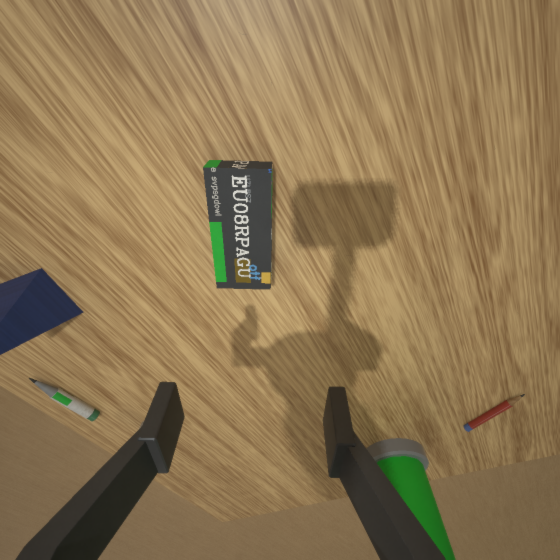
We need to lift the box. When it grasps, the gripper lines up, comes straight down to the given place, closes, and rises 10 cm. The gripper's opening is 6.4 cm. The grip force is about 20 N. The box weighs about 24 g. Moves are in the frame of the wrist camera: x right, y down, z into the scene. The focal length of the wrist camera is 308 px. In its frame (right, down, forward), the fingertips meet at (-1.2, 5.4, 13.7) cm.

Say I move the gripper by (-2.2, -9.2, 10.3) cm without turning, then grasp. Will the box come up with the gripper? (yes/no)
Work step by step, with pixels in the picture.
Open fingertips: (194, 230) and (277, 232)
Their height above the table: 1.5 cm
Way in: clear.
The fingers overlap it by 0.6 cm from their tips.
Width at the pads: 4.6 cm
Once gripped, the pads press on it head-on.
Weight: about 24 g
Center of mass: (242, 230), 0.1 cm horizontally from the middle of where it's gripped
The pads can hold that.
Answer: yes

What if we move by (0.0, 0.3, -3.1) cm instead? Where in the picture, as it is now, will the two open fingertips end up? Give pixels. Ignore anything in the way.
(152, 443) and (338, 448)

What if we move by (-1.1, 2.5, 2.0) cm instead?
(171, 434) and (297, 437)

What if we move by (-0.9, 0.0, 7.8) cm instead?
(204, 356) and (296, 358)

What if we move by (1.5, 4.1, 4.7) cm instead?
(230, 437) and (338, 440)
